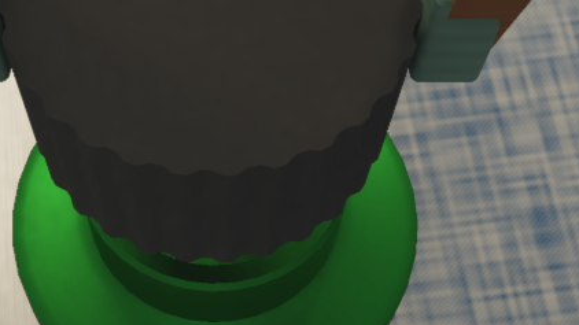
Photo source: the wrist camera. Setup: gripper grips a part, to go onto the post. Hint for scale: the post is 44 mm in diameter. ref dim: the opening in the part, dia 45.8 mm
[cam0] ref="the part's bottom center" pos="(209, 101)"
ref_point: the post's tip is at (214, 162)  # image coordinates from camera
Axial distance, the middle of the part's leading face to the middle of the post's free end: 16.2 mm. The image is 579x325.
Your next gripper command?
Shift the part 0.8 mm right. Then push it straight on.
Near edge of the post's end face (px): (214, 283)
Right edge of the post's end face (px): (346, 162)
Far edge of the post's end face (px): (215, 50)
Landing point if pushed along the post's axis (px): (210, 161)
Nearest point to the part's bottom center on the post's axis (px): (215, 101)
